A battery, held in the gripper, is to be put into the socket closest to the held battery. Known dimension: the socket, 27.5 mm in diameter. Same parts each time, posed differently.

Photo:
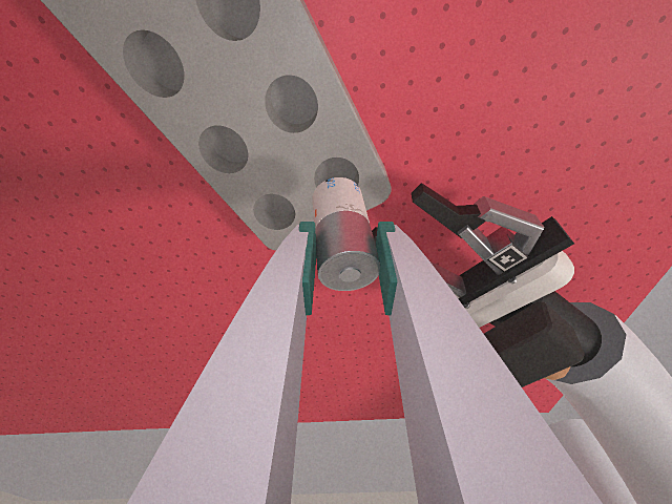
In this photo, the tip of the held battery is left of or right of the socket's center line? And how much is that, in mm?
0.2 mm right
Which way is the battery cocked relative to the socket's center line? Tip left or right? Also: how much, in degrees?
6° left

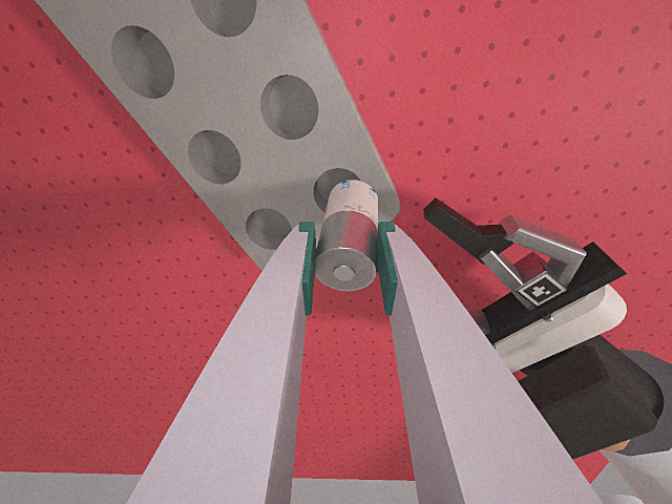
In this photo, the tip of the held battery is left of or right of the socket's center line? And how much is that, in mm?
8.1 mm right
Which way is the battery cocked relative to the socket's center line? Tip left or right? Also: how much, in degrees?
3° right

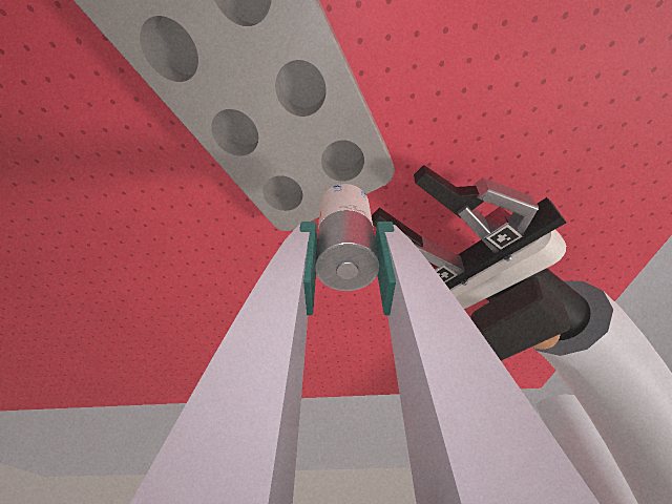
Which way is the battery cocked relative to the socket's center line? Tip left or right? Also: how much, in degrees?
0°

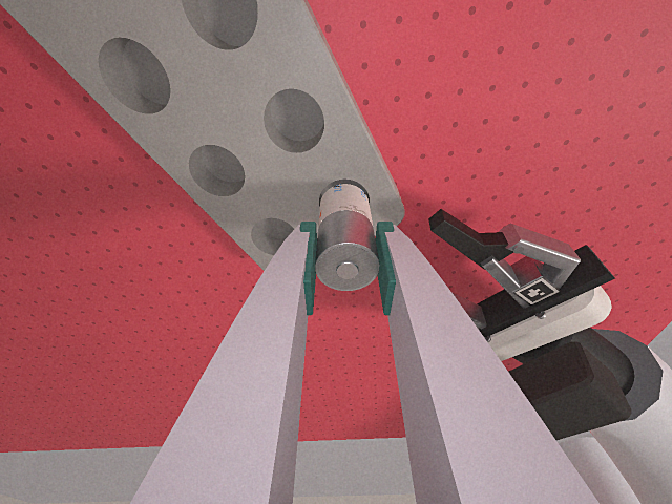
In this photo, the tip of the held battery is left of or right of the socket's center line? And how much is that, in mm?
0.0 mm
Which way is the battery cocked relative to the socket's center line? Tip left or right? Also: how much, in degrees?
0°

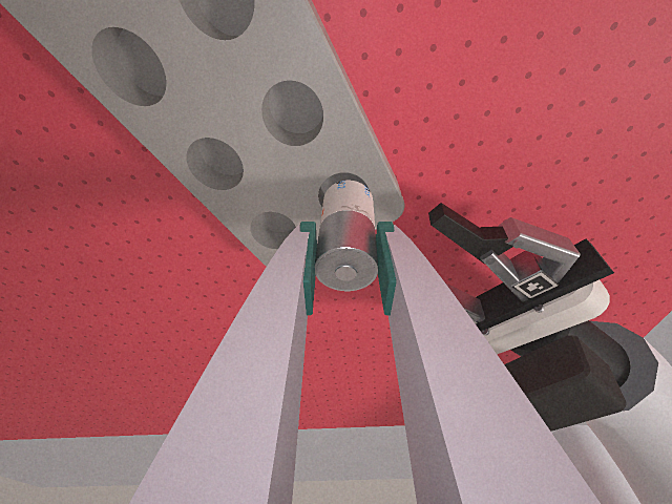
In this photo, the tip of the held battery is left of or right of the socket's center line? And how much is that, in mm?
2.2 mm right
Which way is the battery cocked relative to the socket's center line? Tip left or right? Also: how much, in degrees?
3° right

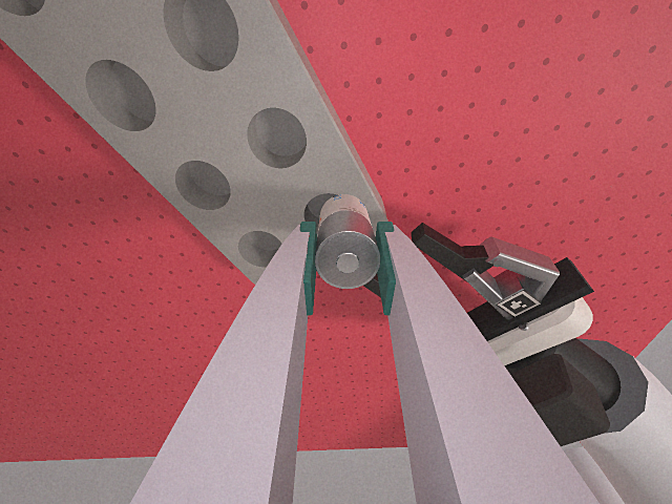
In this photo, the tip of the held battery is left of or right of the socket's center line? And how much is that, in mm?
8.2 mm right
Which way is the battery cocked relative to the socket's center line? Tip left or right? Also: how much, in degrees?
0°

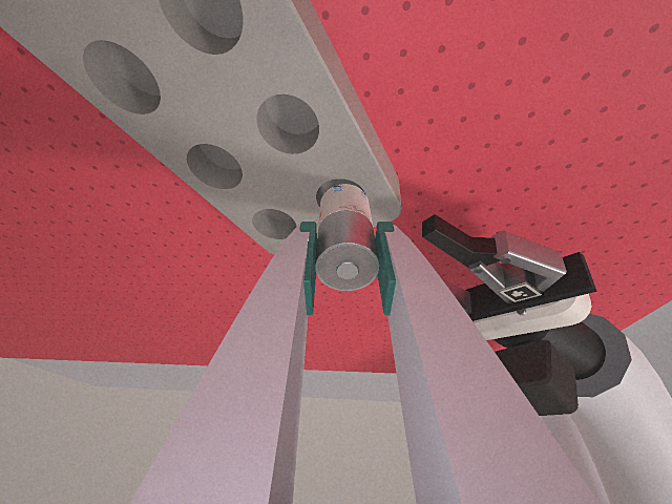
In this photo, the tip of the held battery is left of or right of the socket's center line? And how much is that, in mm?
2.2 mm right
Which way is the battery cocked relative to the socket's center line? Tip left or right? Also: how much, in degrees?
3° left

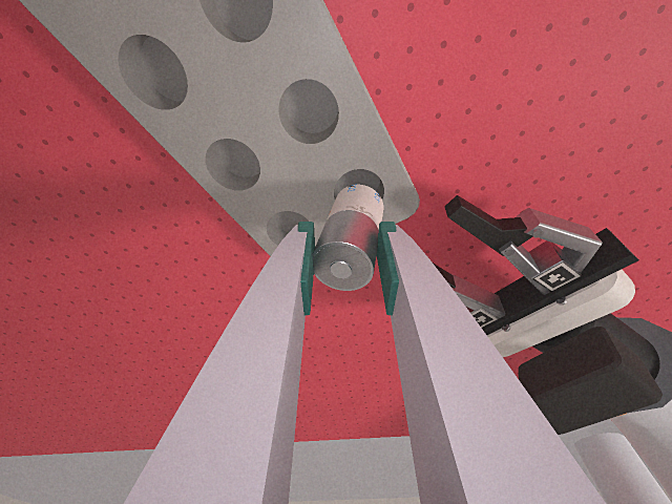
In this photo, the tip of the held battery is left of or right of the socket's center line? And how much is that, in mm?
0.9 mm left
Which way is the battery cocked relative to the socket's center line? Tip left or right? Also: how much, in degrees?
12° right
